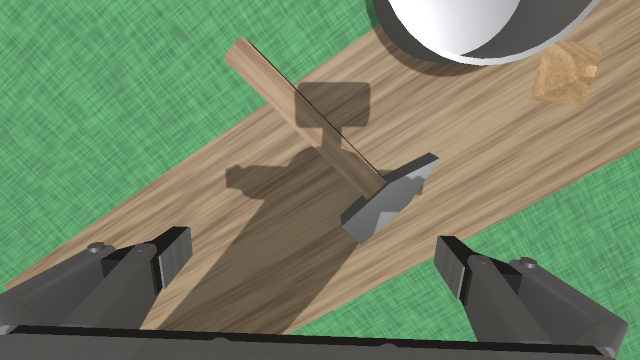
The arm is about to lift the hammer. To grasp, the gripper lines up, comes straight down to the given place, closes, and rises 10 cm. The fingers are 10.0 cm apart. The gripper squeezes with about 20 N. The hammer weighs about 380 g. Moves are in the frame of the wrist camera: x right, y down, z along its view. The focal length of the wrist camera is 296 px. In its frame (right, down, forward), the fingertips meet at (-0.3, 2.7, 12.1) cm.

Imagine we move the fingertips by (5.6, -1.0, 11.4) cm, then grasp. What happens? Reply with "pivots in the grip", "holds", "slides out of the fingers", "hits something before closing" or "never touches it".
never touches it

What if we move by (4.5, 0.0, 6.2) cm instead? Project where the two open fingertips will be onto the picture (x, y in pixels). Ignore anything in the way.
(307, 220) and (468, 226)
